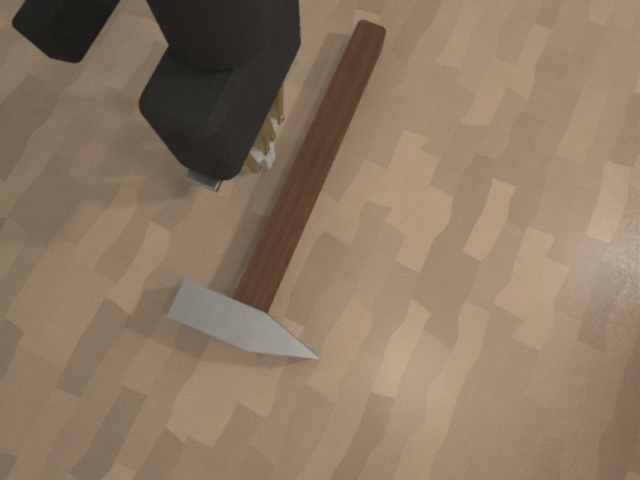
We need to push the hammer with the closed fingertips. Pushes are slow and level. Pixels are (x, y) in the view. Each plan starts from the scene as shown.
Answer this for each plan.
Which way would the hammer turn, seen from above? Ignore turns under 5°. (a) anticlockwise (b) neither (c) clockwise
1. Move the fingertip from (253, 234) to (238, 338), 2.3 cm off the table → b
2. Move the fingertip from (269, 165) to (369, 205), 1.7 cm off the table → c
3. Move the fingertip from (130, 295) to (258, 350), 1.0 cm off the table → a
